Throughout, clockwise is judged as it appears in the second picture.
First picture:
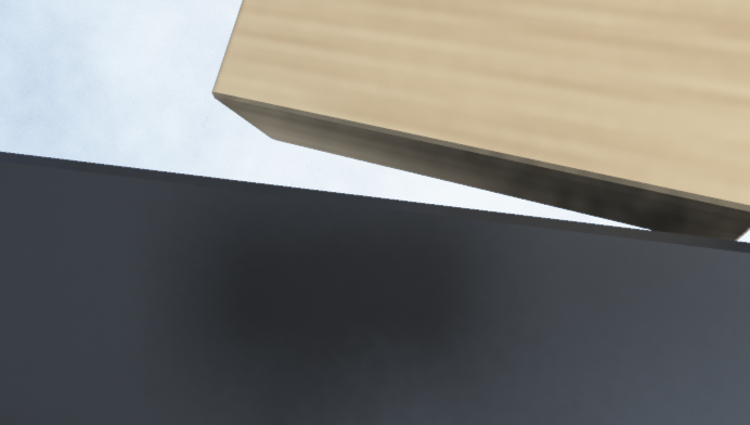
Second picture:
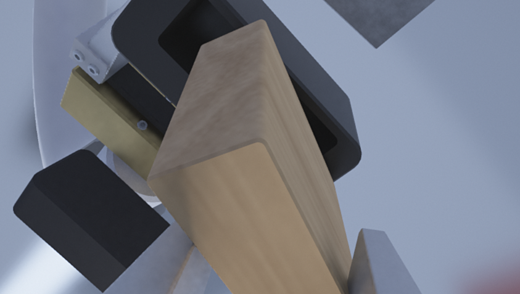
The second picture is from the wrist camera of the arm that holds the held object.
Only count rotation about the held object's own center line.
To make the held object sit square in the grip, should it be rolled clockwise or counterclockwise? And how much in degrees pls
26.6° clockwise
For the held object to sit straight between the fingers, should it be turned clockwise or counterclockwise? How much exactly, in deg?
26.6° clockwise
